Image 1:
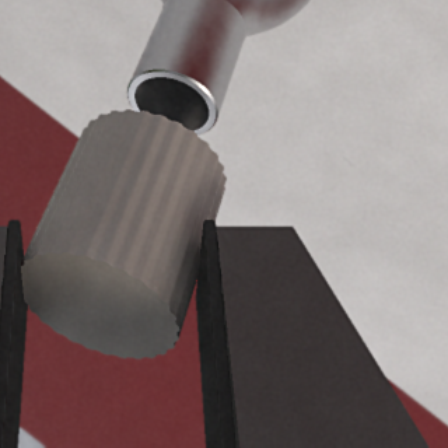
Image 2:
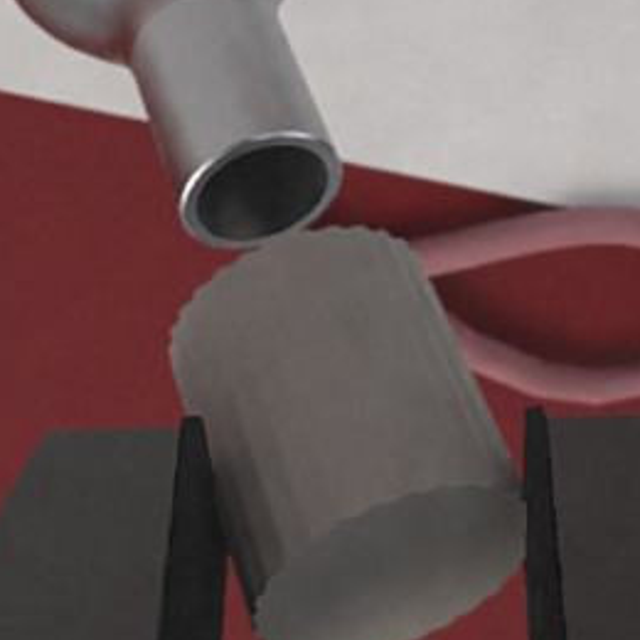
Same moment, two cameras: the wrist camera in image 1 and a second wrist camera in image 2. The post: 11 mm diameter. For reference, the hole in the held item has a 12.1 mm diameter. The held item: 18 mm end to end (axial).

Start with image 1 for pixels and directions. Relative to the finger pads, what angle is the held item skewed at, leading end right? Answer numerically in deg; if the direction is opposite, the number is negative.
19

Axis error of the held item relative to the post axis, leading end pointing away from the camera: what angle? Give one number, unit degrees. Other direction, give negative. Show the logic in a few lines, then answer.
Leading end at (151, 163)
10 mm back along its center line: (122, 239)
If it were straight, that would be at (122, 239)
The difference has a component of 0.2 px toward the camera
At about 5.38 px/mm, that's 0.2 / 5.38 = 0.0 mm
Its tail end leans asin(0.0 / 10) = 0° that way
Answer: 0

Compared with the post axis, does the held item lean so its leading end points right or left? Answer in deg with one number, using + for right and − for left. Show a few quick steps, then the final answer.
Leading end at (151, 163)
10 mm back along its center line: (122, 239)
If it were straight, that would be at (122, 239)
The difference has a component of 0.1 px left
At about 9.99 px/mm, that's 0.1 / 9.99 = 0.0 mm
Its tail end leans asin(0.0 / 10) = 0° that way
Answer: 0

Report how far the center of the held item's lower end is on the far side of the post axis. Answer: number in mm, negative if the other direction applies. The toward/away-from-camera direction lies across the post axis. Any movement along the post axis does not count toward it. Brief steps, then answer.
Image 1: leading end at (151, 163), post at (171, 105)
Image 2: leading end at (299, 317), post at (263, 193)
Let g be the gap along the axis, d the offset away from image 1's camera, and s the offset to the right in image 1
s ≈ 0.3 mm
In image 1 it looks 6.6 mm out along the axis: 0.77 g + 0.64 d = 6.6
In image 2 it looks 7.8 mm out along the axis: 0.78 g - 0.59 d - 0.21 s = 7.8
Solving: g = 9.4 mm, d = -1.0 mm
Answer: -1.0
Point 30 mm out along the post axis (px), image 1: (80, 337)
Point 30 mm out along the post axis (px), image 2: (423, 610)
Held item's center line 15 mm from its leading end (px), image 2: (380, 529)
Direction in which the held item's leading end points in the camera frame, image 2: [-0.33, -0.63, 0.70]
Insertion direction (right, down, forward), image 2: [-0.33, -0.63, 0.71]
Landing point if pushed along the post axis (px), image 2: (256, 204)
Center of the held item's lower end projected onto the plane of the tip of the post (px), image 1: (176, 101)
